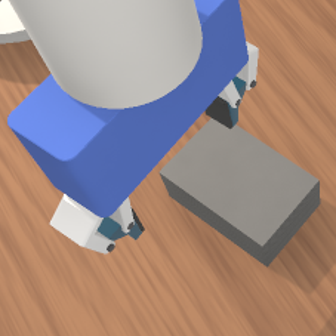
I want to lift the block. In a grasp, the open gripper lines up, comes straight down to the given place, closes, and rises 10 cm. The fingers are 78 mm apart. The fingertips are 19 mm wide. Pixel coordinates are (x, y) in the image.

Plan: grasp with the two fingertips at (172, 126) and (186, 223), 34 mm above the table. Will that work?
No
